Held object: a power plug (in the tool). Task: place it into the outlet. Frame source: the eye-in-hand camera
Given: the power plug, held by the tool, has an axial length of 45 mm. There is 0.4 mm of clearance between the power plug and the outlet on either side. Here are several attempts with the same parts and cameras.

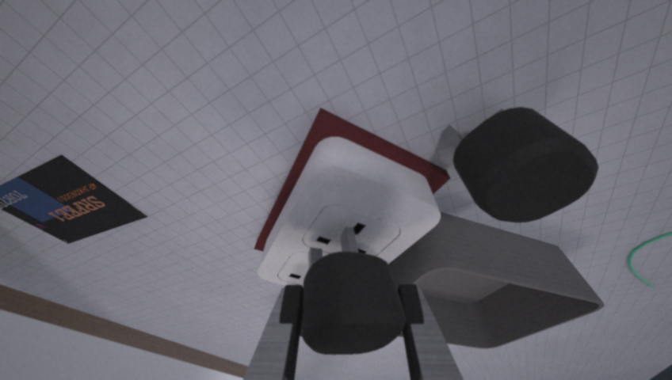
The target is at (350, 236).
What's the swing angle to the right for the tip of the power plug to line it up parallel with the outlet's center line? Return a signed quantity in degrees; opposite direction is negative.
+8
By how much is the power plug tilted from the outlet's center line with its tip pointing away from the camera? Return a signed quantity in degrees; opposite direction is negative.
+2
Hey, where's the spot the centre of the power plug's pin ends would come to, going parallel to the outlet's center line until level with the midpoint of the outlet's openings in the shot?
(341, 236)

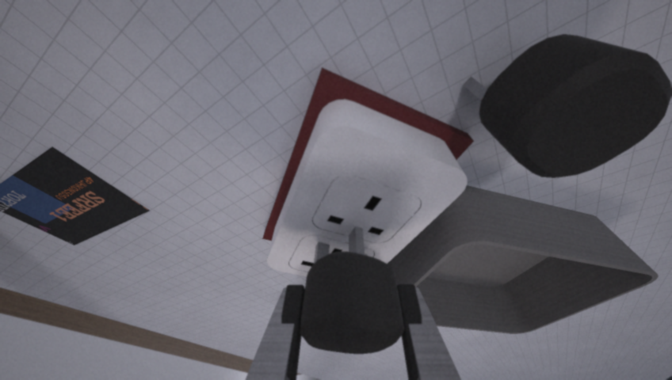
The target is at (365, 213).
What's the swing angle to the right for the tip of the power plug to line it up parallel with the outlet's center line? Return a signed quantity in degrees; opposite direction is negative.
-1
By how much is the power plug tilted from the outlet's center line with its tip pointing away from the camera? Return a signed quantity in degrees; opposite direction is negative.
+1
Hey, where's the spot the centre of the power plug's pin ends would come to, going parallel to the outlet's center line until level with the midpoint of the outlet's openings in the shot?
(349, 236)

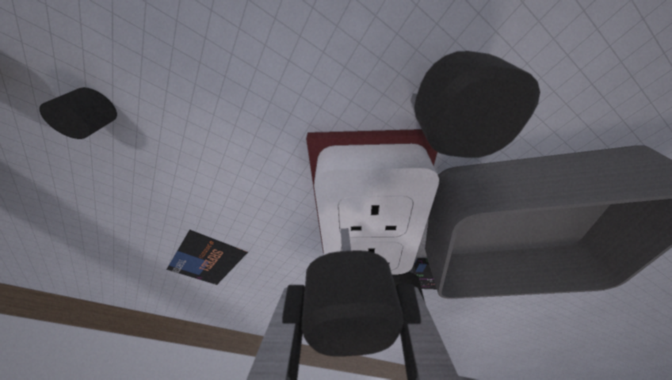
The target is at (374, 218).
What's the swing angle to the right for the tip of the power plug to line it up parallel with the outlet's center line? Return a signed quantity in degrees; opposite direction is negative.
+4
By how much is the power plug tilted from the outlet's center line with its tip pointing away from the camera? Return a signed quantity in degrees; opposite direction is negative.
+7
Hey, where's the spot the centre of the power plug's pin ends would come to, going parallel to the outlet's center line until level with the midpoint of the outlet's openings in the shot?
(344, 210)

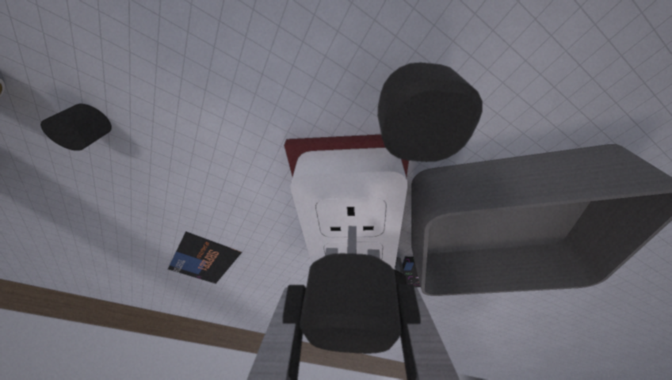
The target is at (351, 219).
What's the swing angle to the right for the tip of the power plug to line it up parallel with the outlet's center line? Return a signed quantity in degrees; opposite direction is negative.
-2
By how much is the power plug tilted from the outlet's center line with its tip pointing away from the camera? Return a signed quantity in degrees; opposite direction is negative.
0
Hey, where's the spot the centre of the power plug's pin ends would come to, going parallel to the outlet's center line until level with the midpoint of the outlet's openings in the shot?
(352, 200)

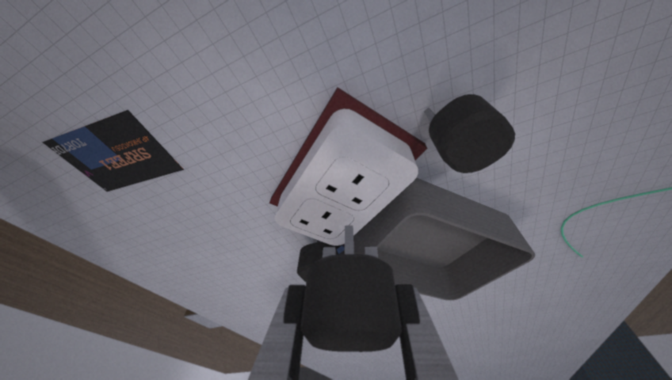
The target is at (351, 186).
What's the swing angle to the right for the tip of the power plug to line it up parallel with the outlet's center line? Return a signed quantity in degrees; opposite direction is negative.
0
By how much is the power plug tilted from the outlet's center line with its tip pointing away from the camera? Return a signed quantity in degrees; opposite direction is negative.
-2
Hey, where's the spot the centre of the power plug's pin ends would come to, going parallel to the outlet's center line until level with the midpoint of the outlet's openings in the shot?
(348, 174)

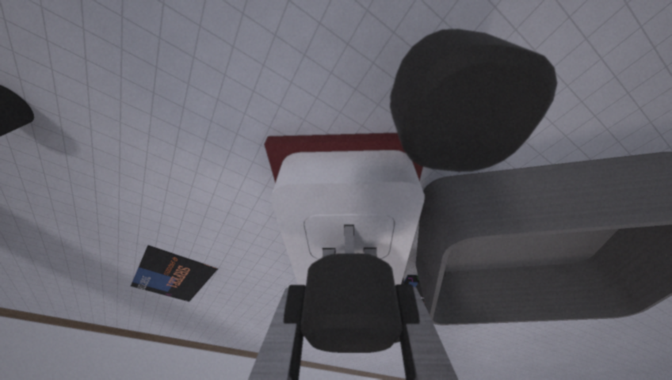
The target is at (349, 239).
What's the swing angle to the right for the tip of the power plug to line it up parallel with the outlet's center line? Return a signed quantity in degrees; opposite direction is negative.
0
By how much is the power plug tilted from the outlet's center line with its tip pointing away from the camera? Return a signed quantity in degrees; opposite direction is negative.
0
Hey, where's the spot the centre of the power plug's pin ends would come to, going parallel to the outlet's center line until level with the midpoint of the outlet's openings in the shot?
(349, 239)

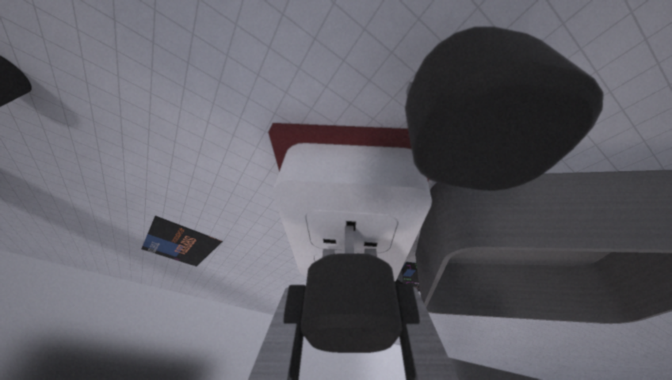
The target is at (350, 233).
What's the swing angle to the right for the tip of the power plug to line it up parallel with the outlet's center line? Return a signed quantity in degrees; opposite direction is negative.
+4
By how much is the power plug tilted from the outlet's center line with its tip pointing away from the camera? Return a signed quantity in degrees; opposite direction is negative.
+7
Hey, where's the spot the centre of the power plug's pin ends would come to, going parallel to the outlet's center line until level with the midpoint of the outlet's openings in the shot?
(349, 236)

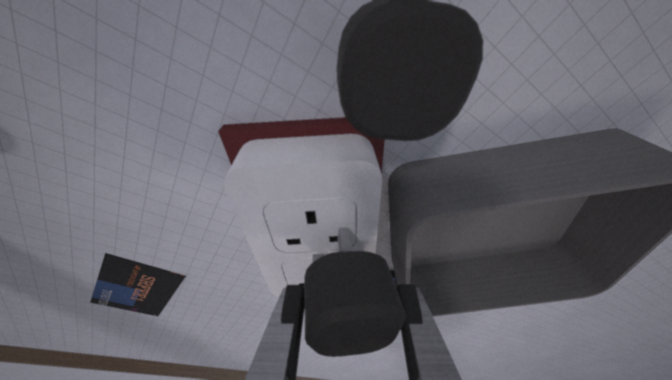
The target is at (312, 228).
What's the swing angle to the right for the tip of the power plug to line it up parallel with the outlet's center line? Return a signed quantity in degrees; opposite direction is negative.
+4
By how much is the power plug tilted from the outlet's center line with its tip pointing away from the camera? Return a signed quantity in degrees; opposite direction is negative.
+3
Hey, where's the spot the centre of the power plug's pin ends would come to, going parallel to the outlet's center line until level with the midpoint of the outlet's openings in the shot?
(340, 239)
